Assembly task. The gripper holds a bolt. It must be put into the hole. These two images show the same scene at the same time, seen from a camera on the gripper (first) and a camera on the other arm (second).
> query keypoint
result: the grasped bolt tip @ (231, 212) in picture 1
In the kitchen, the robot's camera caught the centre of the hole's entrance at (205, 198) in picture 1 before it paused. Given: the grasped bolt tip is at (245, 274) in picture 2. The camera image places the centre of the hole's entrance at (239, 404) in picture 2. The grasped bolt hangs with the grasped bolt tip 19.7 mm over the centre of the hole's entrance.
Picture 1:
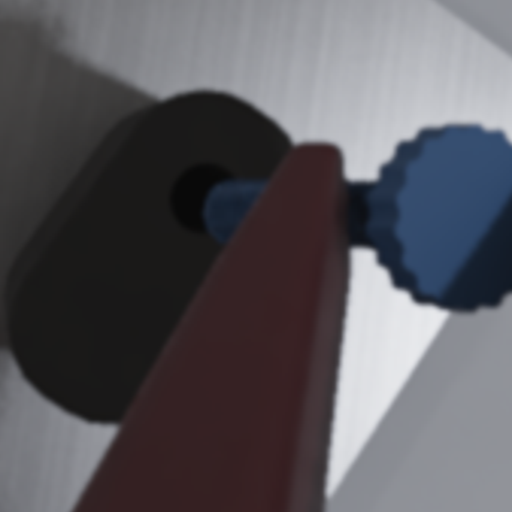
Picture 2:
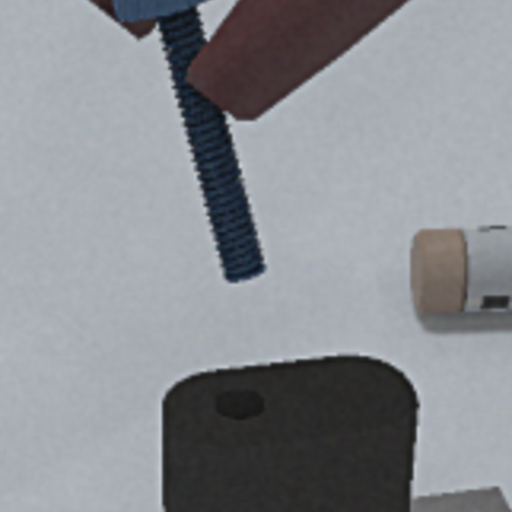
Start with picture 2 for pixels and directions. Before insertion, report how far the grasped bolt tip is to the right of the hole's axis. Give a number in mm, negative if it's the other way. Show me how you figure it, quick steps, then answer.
Tip at (245, 274), hole at (239, 404)
Gap along the axis ≈ 19.7 mm
Pushed straight in, it lands at (243, 400)
Its miss has a component of 3.4 px right
Scale that way ≈ 7.28 px/mm
Offset = 3.4 / 7.28 = 0.5 mm
Answer: 0.5
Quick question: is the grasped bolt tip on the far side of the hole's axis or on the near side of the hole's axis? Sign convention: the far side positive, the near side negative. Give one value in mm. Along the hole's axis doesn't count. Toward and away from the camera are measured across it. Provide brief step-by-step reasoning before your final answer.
Tip at (245, 274), hole at (239, 404)
Gap along the axis ≈ 19.7 mm
Pushed straight in, it lands at (243, 400)
Its miss has a component of 3.7 px to the far side
Scale that way ≈ 4.15 px/mm
Offset = 3.7 / 4.15 = 0.9 mm
Answer: 0.9
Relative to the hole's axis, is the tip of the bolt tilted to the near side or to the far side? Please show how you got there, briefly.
If it were straight, the bolt would be seen about 59° from end-on
It's seen about 74° from end-on
Its back end leans 74 - 59 = 15° to the far side, so its tip points to the near side
Answer: Near side
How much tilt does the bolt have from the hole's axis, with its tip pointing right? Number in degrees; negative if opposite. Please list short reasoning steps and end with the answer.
Tip at (245, 274)
30 mm back along its center line: (185, 45)
If it were straight, that would be at (249, 56)
The difference has a component of 65.5 px left
At about 8.16 px/mm, that's 65.5 / 8.16 = 8.0 mm
Its back end leans asin(8.0 / 30) = 15° that way, so its tip points right
Answer: 15
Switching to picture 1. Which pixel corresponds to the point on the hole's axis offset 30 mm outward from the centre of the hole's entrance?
(243, 203)
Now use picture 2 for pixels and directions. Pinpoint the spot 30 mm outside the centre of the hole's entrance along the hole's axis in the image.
(243, 206)
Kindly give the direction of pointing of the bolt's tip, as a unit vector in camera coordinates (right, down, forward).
[0.26, 0.84, 0.47]
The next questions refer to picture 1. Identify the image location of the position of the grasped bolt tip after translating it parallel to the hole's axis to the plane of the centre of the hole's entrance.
(207, 208)
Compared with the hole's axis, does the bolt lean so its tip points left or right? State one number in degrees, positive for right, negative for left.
-21
